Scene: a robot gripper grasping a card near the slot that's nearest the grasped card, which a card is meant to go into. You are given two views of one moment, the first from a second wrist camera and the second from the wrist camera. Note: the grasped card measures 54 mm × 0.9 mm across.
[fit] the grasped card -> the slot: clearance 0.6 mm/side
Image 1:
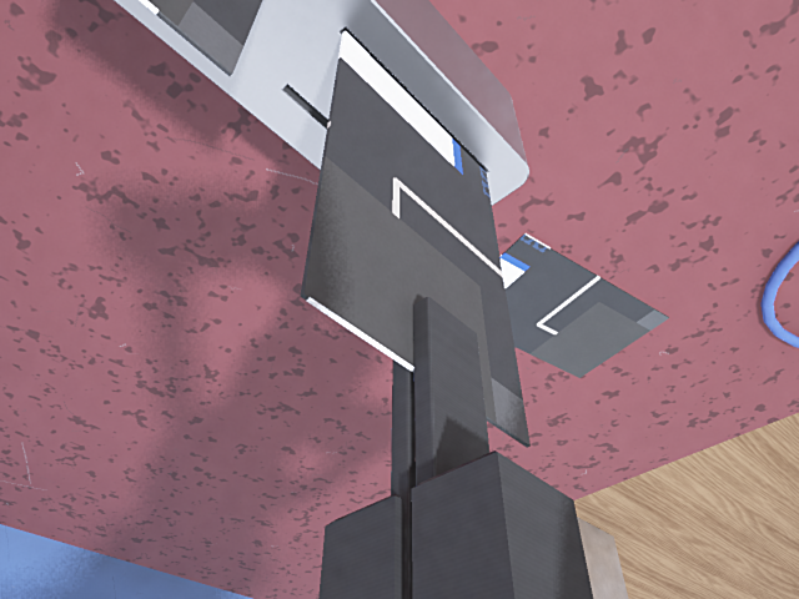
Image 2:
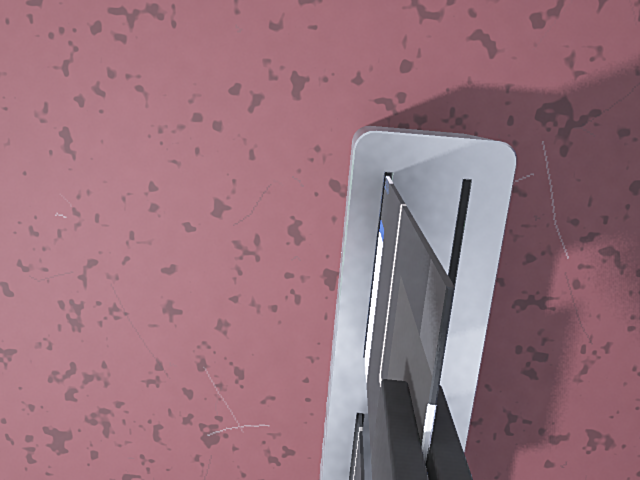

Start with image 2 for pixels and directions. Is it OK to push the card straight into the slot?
Yes. It's lined up and straight, so slide it straight in.
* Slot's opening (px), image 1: (420, 108)
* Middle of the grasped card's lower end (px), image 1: (420, 108)
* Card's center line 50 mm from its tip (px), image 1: (425, 235)
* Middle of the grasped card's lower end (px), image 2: (376, 271)
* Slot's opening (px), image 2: (377, 269)
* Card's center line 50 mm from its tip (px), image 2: (390, 357)
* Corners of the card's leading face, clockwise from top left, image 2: (385, 181), (388, 181), (368, 354), (365, 354)
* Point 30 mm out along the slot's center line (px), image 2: (384, 311)
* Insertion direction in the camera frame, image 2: [0.06, -0.24, 0.97]
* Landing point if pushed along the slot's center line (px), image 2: (376, 270)
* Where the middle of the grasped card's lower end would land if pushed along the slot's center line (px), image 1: (420, 106)
